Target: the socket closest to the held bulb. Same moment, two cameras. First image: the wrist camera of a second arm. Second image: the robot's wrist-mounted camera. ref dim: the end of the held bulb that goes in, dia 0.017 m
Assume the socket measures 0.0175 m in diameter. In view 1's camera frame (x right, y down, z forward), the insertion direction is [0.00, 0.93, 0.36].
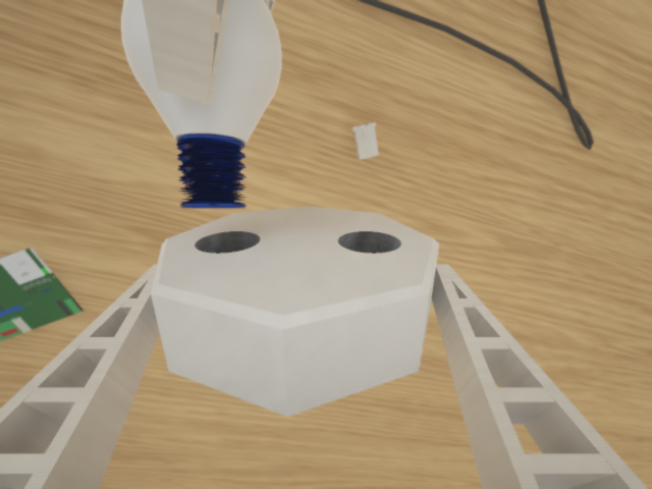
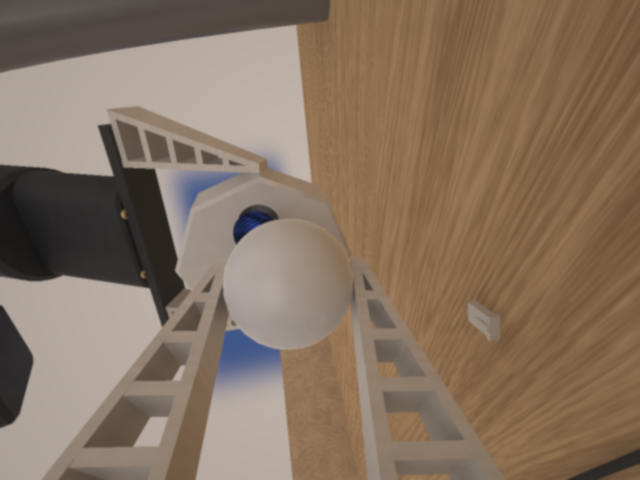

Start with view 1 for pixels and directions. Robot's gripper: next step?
Tilt the held bulb's rear end 4.9° left and 14.8° towards the camera, pivoting on its leading end. Shift the held bulb 2 mm right and 1 mm away from the camera. Then guide it straight in.
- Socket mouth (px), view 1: (228, 241)
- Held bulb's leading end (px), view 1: (214, 208)
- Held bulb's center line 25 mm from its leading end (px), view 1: (210, 108)
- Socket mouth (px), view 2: (258, 224)
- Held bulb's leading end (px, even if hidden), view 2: (253, 230)
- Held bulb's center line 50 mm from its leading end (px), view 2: (305, 306)
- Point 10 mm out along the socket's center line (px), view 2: (259, 234)
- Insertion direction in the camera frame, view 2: [-0.18, -0.46, 0.87]
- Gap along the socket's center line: 10 mm
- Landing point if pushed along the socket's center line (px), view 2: (254, 220)
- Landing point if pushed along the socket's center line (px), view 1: (219, 243)

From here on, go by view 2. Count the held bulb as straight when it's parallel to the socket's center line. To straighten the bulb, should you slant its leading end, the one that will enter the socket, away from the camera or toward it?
toward
